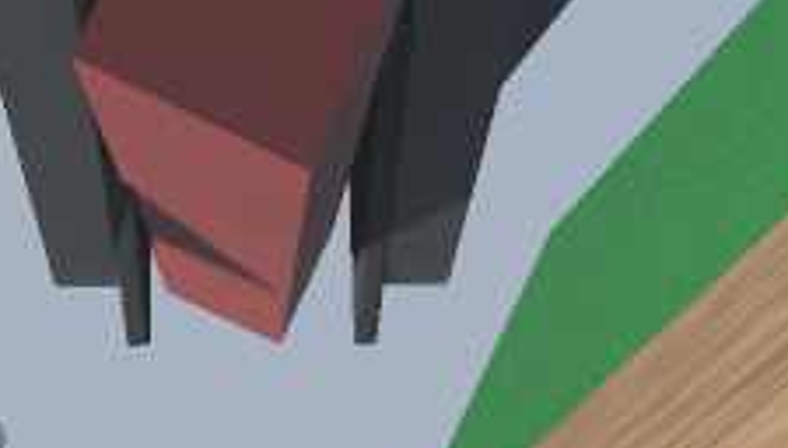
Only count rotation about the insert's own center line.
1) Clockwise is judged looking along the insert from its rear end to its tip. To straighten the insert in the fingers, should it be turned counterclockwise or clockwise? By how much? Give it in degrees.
25° counterclockwise
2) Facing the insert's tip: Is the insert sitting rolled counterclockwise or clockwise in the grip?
counterclockwise
